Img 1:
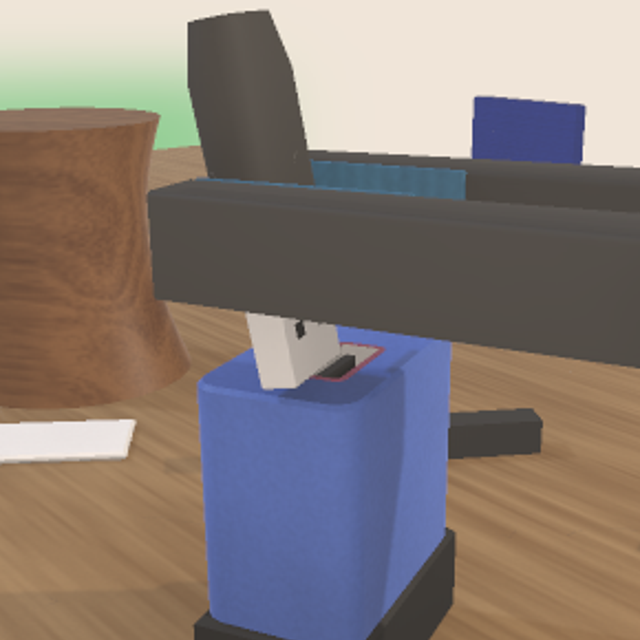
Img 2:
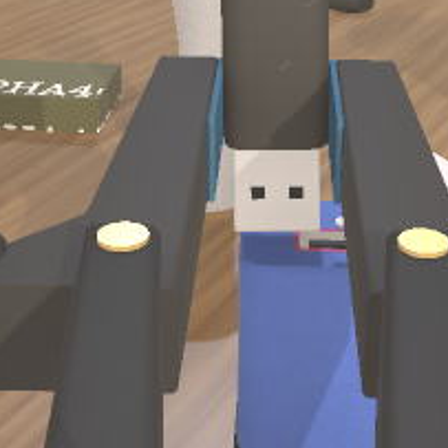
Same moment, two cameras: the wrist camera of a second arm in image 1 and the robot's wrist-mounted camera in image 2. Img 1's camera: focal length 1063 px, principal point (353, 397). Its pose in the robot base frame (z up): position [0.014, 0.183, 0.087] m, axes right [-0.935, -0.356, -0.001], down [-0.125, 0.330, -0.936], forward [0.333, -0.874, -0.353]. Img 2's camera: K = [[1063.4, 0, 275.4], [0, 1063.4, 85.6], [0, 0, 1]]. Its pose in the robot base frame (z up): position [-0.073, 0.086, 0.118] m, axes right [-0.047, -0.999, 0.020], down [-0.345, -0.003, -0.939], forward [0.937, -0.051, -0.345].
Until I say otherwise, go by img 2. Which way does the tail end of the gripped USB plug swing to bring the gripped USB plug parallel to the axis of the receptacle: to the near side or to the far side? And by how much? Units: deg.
near side, 10°
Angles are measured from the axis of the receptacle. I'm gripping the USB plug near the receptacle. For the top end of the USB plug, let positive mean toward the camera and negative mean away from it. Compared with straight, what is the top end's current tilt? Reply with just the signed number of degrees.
-10
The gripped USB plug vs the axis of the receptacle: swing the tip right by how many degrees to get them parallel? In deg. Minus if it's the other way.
-2
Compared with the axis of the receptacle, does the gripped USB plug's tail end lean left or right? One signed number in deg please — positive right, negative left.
-2
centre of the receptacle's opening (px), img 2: (343, 240)
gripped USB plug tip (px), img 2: (277, 227)
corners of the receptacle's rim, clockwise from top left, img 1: (299, 373), (343, 343), (380, 348), (338, 379)
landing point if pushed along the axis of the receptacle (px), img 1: (303, 384)
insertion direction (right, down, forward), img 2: [-0.02, 0.94, 0.34]
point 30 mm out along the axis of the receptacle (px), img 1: (339, 108)
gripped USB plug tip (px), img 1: (303, 371)
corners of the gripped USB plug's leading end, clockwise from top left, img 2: (235, 223), (319, 222), (320, 231), (234, 232)
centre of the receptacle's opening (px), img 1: (341, 360)
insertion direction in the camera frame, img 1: [0.00, 0.94, 0.35]
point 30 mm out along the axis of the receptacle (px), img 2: (353, 38)
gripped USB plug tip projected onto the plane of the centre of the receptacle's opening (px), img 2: (277, 237)
